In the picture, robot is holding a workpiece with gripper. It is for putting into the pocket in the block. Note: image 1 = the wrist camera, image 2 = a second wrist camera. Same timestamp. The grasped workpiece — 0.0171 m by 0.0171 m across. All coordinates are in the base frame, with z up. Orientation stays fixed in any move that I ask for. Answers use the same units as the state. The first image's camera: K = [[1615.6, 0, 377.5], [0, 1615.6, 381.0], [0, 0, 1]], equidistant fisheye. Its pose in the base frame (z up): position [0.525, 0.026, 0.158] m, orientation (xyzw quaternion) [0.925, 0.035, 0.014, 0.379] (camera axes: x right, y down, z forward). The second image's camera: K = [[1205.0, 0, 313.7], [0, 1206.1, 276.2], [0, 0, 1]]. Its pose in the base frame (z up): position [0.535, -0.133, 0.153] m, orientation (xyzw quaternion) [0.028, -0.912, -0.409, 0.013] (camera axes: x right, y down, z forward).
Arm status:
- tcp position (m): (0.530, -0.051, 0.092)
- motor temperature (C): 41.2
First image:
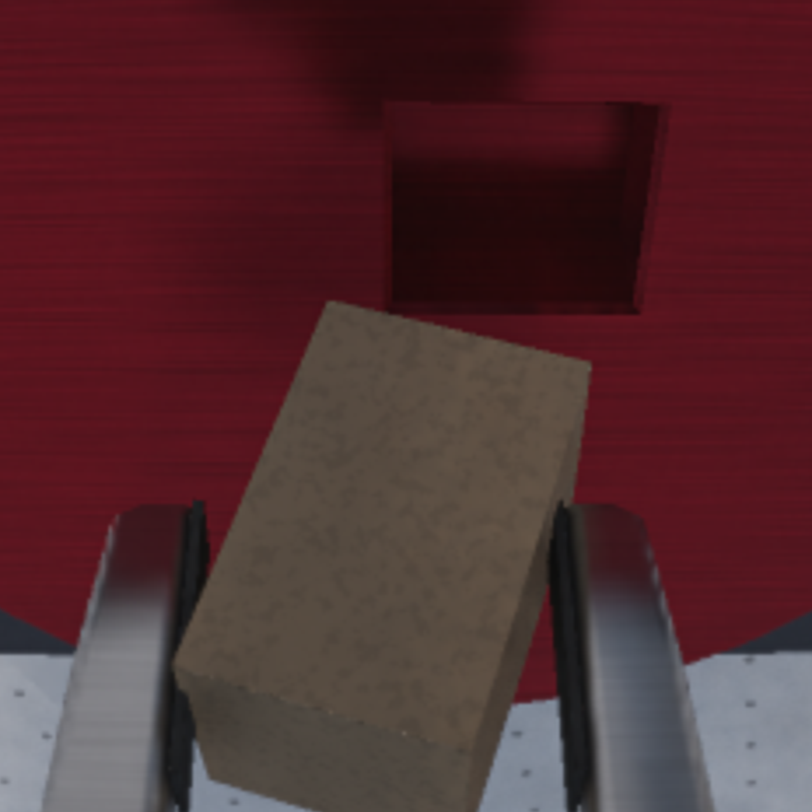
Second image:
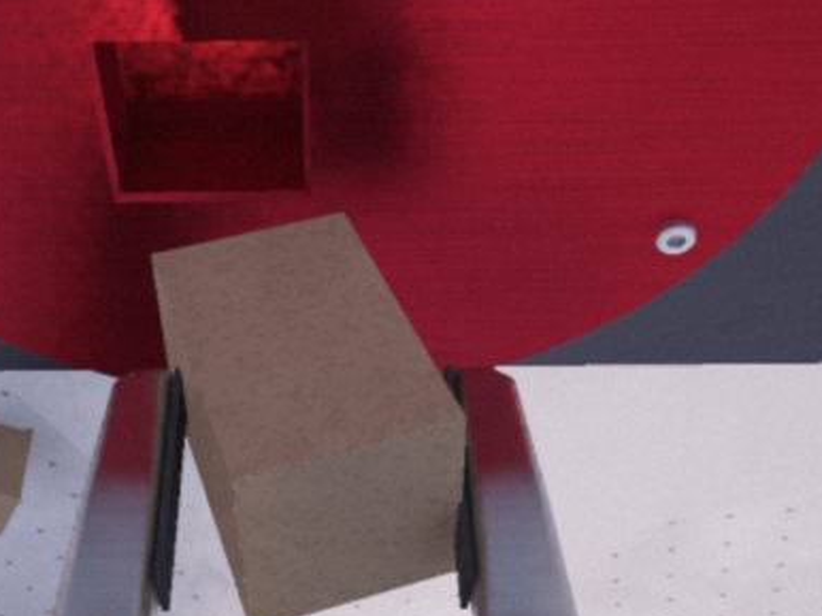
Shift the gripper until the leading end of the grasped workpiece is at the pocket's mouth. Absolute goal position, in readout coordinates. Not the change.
(0.536, -0.052, 0.069)
